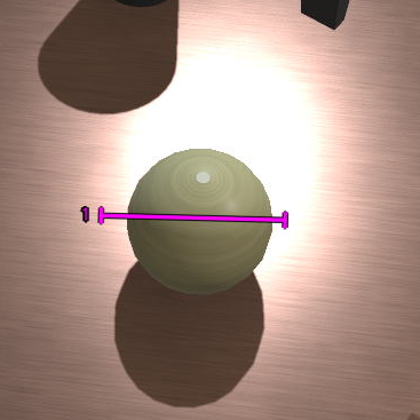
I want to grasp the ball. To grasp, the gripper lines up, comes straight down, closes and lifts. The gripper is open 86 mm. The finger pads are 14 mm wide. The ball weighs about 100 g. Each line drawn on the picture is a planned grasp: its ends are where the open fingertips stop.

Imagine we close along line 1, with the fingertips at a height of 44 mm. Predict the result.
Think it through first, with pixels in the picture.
Open fingertips: (101, 215) and (285, 220)
Way in: clear.
The fingers overlap it by 25 mm from their tips.
Width at the pads: 66 mm
Once gripped, the pads press on it about 10° from head-on.
Weight: about 100 g
Center of mass: (199, 221), 5 mm horizontally from the middle of where it's gripped
The pads can hold that.
Answer: It's held firmly, and lifts cleanly.
